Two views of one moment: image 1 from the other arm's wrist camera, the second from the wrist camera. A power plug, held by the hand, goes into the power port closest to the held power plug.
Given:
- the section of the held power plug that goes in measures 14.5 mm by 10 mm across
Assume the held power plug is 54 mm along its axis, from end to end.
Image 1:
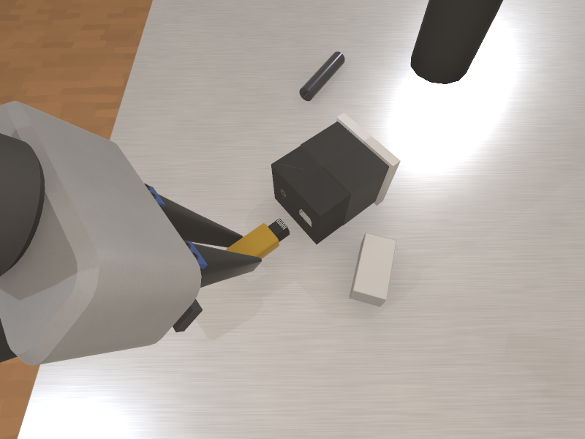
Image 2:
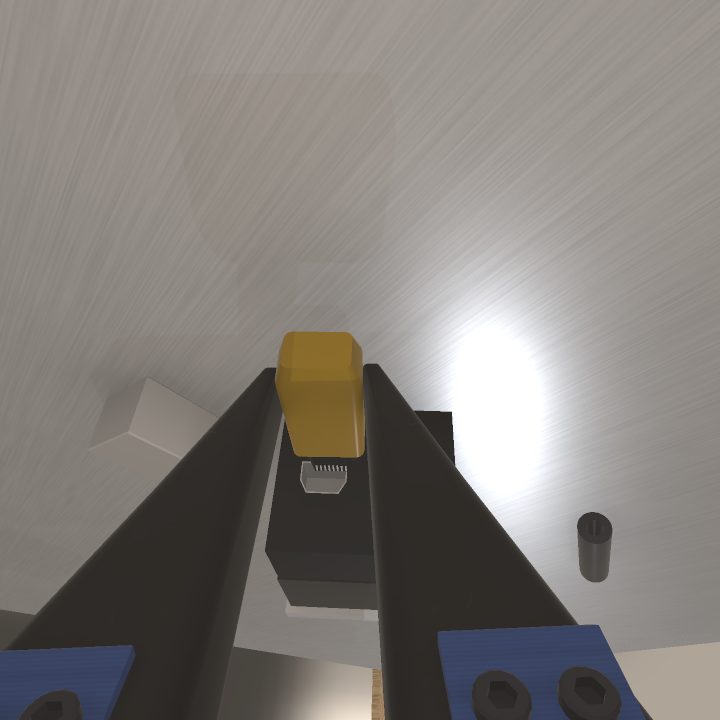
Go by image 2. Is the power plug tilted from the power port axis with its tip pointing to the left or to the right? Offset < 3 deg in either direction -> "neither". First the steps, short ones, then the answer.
Tip at (332, 456)
50 mm back along its center line: (318, 359)
If it were straight, that would be at (320, 359)
The difference has a component of 1.7 px to the left
At about 4.28 px/mm, that's 1.7 / 4.28 = 0.4 mm
Its back end leans asin(0.4 / 50) = 0° that way
So: neither

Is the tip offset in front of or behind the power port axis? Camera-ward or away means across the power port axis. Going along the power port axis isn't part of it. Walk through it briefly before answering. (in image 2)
Image 2: tip at (332, 456), power port at (323, 477)
Image 1: tip at (284, 225), power port at (305, 217)
Let g be the gap along the axis, d the offset away from image 2's camera, and s the offset to the right in image 2
s ≈ 4.0 mm
In image 2 it looks 5.7 mm out along the axis: 0.42 g + 0.91 d - 0.02 s = 5.7
In image 1 it looks 18.0 mm out along the axis: 0.95 g + 0.26 d + 0.18 s = 18.0
Solving: g = 18.8 mm, d = -2.3 mm
So: in front

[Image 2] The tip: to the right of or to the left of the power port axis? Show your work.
Tip at (332, 456), power port at (323, 477)
Gap along the axis ≈ 18.9 mm
Pushed straight in, it lands at (336, 481)
Its miss has a component of 11.9 px to the right
Scale that way ≈ 2.97 px/mm
Offset = 11.9 / 2.97 = 4.0 mm
So: right

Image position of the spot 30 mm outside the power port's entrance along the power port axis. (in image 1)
(276, 238)

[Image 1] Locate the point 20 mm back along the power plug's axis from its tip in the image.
(264, 239)

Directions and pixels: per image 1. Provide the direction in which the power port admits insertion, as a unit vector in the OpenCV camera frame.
[0.79, -0.55, 0.28]

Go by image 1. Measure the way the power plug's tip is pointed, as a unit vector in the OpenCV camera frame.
[0.78, -0.56, 0.28]

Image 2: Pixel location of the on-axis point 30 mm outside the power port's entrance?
(315, 434)

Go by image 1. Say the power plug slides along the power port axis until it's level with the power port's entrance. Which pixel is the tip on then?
(302, 212)

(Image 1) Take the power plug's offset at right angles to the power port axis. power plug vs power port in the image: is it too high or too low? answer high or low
high

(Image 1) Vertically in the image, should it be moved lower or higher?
Lower
